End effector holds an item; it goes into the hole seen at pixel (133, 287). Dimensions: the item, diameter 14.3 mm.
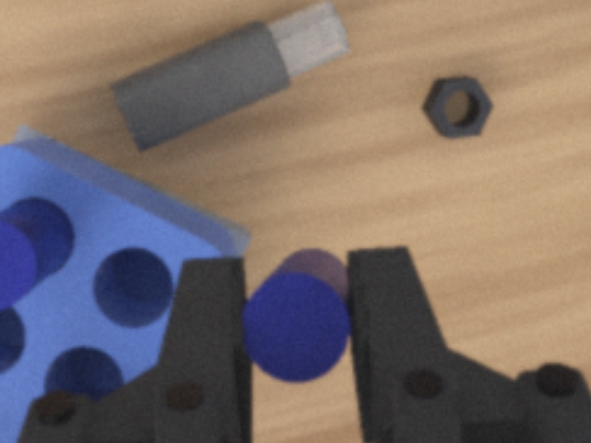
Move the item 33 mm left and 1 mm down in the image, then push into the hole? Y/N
No. Tilt the item's back end 4° right and 5° down in the image, pivoting on its tip. Then make that move, and push it straight in.
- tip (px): [312, 287]
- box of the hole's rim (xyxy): [92, 247, 173, 328]
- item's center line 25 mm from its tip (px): [306, 302]
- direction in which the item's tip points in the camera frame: [0.10, 0.09, 0.99]
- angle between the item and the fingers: 29°
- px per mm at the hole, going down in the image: 5.4
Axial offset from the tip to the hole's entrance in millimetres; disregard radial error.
Unclear from nearly end-on: roughly 0 to 9 mm. A look from the side would settle it.
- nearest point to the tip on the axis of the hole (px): [130, 290]
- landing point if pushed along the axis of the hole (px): [312, 284]
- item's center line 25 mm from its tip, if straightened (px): [316, 316]
